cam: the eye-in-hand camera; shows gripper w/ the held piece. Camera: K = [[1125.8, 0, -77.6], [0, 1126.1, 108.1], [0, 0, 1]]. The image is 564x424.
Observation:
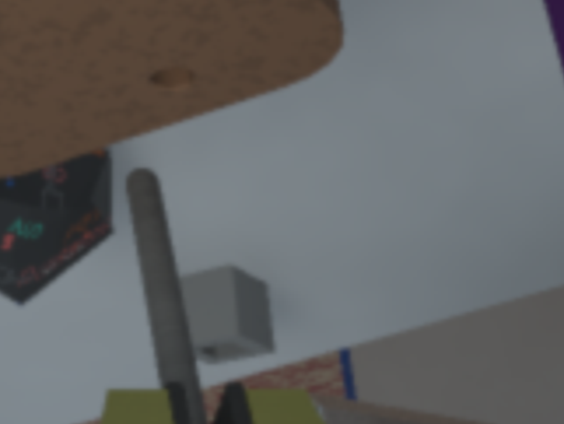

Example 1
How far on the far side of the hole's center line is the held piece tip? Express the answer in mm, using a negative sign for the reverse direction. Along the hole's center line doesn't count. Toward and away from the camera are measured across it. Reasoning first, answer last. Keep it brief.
Tip at (140, 172), hole at (172, 79)
Gap along the axis ≈ 11.4 mm
Pushed straight in, it lands at (134, 94)
Its miss has a component of 11.6 px to the far side
Scale that way ≈ 3.74 px/mm
Offset = 11.6 / 3.74 = 3.1 mm
So: 3.1

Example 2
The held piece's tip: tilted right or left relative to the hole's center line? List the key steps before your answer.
Tip at (140, 172)
20 mm back along its center line: (164, 301)
If it were straight, that would be at (151, 324)
The difference has a component of 15.7 px right
At about 8.72 px/mm, that's 15.7 / 8.72 = 1.8 mm
Its rear end leans asin(1.8 / 20) = 5° that way, so its tip points left
So: left

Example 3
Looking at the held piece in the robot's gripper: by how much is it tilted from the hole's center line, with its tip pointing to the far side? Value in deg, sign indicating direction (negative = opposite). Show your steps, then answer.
If it were straight, the held piece would be seen about 65° from end-on
It's seen about 49° from end-on
Its rear end leans 65 - 49 = 16° to the near side, so its tip points to the far side
So: 16

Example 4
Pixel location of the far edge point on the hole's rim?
(173, 89)

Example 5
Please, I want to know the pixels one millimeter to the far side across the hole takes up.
3.8

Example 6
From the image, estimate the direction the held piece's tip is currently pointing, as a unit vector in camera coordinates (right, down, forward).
[0.00, -0.70, 0.71]
